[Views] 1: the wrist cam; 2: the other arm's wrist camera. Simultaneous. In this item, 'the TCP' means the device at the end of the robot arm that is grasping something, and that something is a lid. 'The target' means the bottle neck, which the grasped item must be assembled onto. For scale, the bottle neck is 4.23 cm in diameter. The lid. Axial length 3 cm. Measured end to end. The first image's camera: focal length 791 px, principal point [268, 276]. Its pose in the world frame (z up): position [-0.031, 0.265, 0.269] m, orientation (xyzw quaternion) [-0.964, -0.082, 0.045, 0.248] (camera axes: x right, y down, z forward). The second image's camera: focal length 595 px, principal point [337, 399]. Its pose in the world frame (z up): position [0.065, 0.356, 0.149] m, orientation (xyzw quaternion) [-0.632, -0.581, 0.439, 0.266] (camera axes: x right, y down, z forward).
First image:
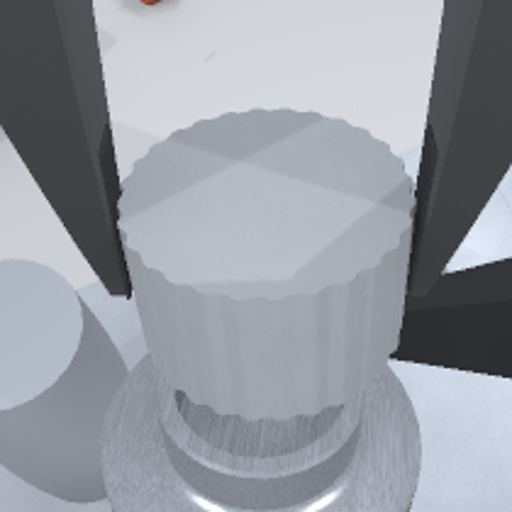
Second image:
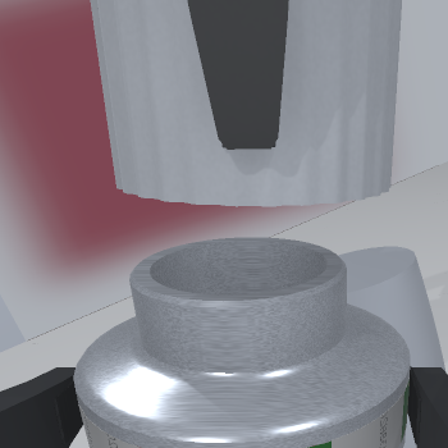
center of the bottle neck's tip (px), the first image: [260, 381]
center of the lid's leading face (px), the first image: [272, 314]
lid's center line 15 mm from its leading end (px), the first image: [268, 257]
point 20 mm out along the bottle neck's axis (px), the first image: [259, 317]
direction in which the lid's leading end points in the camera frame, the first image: [0.04, 0.70, 0.71]
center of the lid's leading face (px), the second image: [257, 183]
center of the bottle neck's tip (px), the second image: [240, 264]
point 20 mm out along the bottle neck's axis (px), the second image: [230, 156]
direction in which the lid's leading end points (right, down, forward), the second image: [-0.02, 0.89, 0.46]
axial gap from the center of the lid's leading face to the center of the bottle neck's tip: 15.7 mm
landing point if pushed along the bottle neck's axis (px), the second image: [262, 267]
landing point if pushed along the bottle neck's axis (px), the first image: [271, 363]
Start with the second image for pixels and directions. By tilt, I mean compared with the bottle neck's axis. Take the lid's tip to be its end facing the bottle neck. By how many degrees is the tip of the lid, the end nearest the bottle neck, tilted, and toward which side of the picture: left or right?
2° to the left
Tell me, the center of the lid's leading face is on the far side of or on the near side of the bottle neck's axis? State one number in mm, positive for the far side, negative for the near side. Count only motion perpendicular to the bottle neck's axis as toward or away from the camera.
-2.4
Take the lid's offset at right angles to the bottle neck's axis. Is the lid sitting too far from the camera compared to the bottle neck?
No
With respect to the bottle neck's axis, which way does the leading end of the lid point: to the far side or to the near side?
near side
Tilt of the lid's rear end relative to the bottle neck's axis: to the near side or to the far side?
far side
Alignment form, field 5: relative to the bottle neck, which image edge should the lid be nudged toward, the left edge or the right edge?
Left edge
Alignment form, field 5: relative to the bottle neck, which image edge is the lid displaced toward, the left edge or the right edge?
Right edge
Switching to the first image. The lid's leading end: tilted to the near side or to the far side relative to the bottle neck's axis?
near side
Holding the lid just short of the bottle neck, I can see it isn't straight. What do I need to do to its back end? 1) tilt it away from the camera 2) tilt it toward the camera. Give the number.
2
